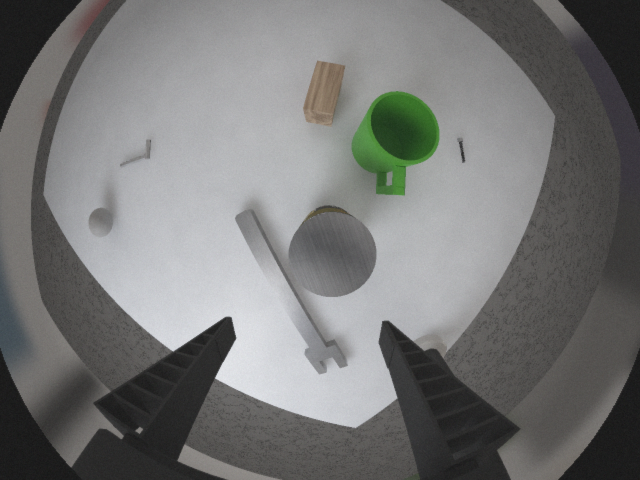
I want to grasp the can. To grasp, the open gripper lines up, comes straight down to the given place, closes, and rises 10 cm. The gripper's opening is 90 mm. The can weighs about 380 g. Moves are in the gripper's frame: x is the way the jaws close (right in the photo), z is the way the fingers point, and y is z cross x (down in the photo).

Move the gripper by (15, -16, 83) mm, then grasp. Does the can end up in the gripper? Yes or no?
Yes
